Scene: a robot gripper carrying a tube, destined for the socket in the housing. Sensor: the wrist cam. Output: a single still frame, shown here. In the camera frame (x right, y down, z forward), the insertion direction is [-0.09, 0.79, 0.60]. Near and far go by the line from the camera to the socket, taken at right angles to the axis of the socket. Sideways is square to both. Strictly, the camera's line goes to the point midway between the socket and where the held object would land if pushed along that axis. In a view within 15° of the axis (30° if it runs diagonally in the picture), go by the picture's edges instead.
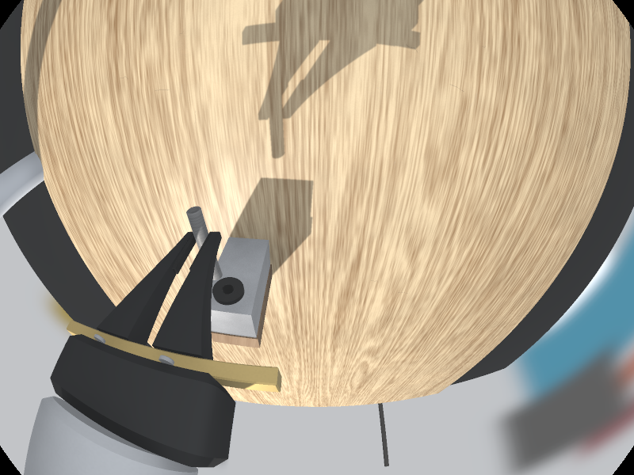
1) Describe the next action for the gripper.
Tilt the tube's tail end 4.4° right and 2.5° closer to the camera, pivoting on its leading end. Move the tube 0.51 cm right and 0.60 cm farther from the camera. Then push it straight in.
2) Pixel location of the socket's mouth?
(227, 288)
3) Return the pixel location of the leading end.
(216, 275)
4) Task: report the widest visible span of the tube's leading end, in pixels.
13 px
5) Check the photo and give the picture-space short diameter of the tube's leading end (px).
9 px
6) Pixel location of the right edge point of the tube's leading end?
(222, 273)
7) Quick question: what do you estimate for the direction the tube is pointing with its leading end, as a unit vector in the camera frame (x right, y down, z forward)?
[0.00, 0.80, 0.60]
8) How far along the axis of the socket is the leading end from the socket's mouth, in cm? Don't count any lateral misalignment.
2.15 cm
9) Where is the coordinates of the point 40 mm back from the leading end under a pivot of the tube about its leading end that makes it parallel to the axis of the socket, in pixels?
(202, 221)
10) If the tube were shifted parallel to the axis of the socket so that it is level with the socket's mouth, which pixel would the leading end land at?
(222, 297)
